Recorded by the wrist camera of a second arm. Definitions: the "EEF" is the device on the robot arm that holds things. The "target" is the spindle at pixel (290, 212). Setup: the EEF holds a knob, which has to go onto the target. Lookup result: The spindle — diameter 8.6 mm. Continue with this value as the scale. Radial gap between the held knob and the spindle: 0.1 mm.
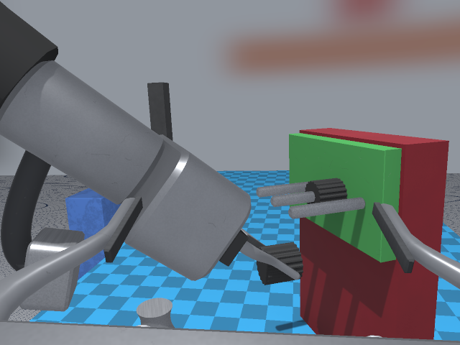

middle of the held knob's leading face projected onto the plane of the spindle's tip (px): (297, 260)
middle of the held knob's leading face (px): (295, 260)
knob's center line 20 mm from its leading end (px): (267, 264)
